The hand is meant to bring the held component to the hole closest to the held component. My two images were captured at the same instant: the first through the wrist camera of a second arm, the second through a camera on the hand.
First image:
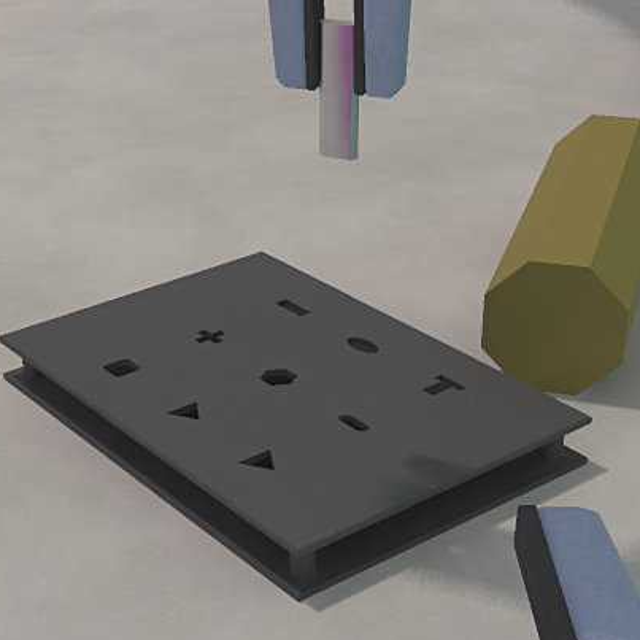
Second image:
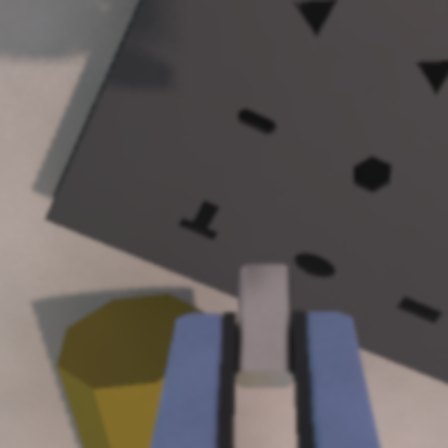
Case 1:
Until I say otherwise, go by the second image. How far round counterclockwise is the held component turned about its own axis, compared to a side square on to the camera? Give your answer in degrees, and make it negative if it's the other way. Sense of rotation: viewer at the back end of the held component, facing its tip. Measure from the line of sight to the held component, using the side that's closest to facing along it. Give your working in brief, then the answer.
Across its tip, its midline runs from (240, 272) to (291, 272)
Square to the camera, that would run from (240, 272) to (291, 273)
So it's rolled about 1° counterclockwise
Answer: +1

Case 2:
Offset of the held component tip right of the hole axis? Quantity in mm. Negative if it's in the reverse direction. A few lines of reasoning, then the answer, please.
Tip at (265, 272), hole at (256, 121)
Gap along the axis ≈ 58.9 mm
Pushed straight in, it lands at (268, 101)
Its miss has a component of 11.1 px right
Scale that way ≈ 5.17 px/mm
Offset = 11.1 / 5.17 = 2.1 mm
Answer: +2.1

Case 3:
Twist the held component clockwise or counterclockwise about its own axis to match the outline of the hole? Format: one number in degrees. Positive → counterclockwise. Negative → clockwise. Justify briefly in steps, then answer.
Across its tip, its midline runs from (240, 272) to (291, 272)
Matched to the hole, that would run from (242, 263) to (288, 282)
So it's rolled about 27° counterclockwise
Answer: -27

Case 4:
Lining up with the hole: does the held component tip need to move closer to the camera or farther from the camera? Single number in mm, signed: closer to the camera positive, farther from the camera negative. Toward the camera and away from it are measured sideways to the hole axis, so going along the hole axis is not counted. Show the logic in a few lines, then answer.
The second image: tip at (265, 272), hole at (256, 121)
The first image: tip at (338, 155), hole at (354, 422)
Let g be the gap along the axis, d the offset away from the second image's camera, and s the offset to the right in the second image
s ≈ 2.1 mm
In the second image it looks 21.9 mm out along the axis: 0.44 g + 0.9 d - 0.01 s = 21.9
In the first image it looks 49.5 mm out along the axis: 0.87 g + 0.45 d + 0.2 s = 49.5
Solving: g = 58.6 mm, d = -4.3 mm
Answer: -4.3
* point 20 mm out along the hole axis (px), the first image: (355, 336)
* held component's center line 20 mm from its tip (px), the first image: (339, 47)
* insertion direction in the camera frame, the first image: [0.03, 0.85, 0.53]
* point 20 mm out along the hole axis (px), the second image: (254, 171)
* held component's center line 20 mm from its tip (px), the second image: (264, 357)
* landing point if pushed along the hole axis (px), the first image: (336, 429)
